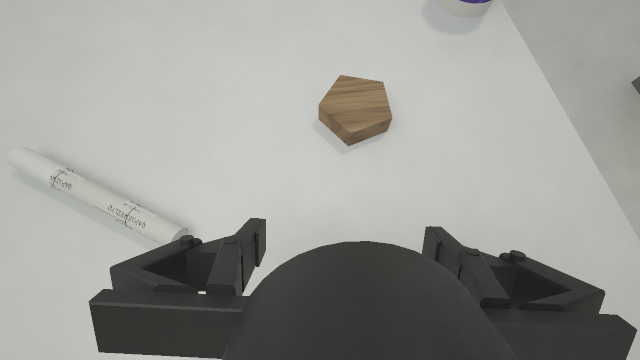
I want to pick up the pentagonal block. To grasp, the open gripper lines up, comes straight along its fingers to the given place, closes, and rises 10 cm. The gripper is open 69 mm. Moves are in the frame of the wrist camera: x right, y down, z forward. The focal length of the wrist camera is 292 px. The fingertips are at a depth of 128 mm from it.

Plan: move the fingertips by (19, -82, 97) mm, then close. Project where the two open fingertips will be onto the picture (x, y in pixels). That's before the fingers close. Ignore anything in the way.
(313, 105) and (403, 109)

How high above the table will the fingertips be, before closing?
13 mm

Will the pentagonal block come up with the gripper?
Yes.

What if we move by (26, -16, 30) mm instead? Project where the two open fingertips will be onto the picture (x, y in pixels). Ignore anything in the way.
(324, 194) and (452, 199)

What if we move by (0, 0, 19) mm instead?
(272, 226) and (409, 233)
